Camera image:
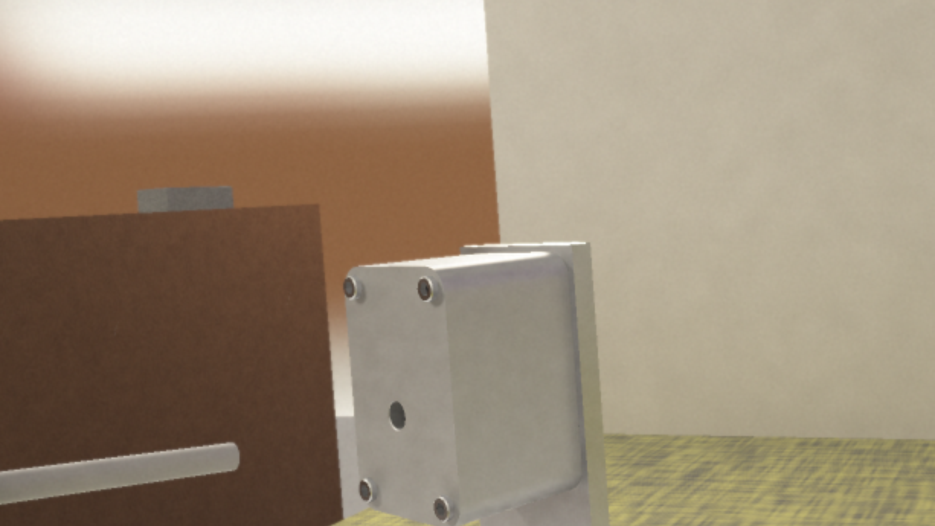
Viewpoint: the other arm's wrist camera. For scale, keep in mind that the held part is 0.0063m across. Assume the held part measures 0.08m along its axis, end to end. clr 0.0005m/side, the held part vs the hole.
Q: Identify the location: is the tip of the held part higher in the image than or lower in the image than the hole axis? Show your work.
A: Tip at (232, 456), hole at (396, 415)
Gap along the axis ≈ 44.5 mm
Pushed straight in, it lands at (398, 419)
Its miss has a component of 3.6 px down in the image
Scale that way ≈ 3.91 px/mm
Offset = 3.6 / 3.91 = 0.9 mm
Answer: lower

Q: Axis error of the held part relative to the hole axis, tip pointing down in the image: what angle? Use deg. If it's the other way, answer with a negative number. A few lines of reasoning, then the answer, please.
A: Tip at (232, 456)
30 mm back along its center line: (96, 474)
If it were straight, that would be at (95, 487)
The difference has a component of 12.0 px up in the image
At about 4.83 px/mm, that's 12.0 / 4.83 = 2.5 mm
Its back end leans asin(2.5 / 30) = 5° that way, so its tip points down in the image
Answer: 5

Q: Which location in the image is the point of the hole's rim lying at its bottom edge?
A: (399, 429)

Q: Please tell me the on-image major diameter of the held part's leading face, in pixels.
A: 28 px

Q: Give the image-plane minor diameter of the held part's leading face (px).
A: 14 px

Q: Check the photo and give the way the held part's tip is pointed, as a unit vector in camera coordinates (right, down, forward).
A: [0.66, 0.02, 0.75]
